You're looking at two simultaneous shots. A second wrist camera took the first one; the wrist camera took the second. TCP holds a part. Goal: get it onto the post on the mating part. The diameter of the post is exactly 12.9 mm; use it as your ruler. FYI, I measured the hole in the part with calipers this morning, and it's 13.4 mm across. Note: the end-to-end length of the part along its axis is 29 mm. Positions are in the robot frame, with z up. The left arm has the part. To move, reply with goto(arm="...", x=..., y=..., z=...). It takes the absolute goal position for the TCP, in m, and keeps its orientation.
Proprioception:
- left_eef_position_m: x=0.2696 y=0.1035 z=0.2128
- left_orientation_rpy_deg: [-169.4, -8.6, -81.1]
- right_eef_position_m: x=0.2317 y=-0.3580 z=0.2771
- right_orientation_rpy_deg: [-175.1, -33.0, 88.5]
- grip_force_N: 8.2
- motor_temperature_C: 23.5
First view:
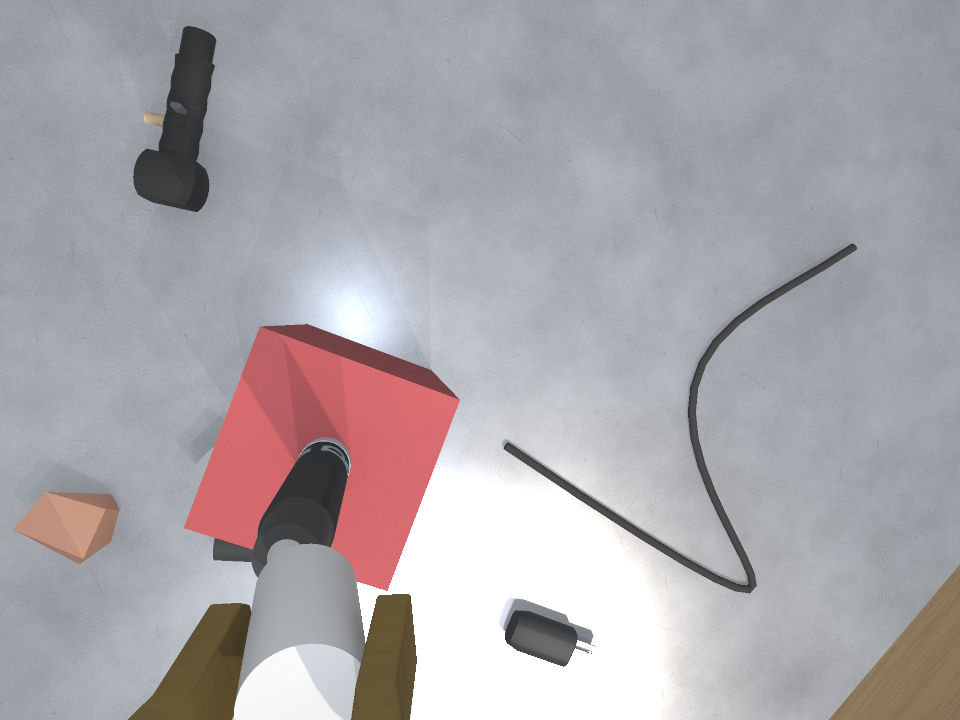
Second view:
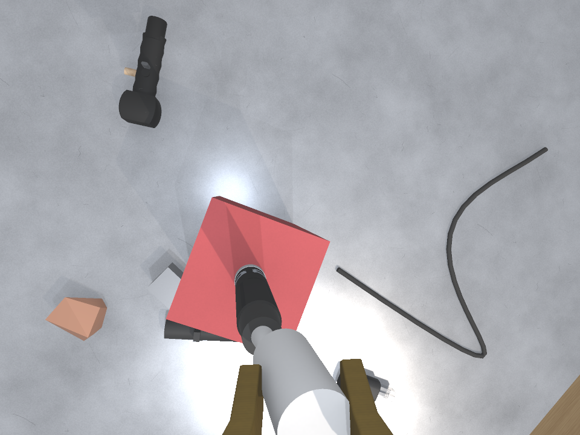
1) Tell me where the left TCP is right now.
x=0.2696 y=0.1035 z=0.2128

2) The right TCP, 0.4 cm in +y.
goto(arm="right", x=0.2317, y=-0.3540, z=0.2771)
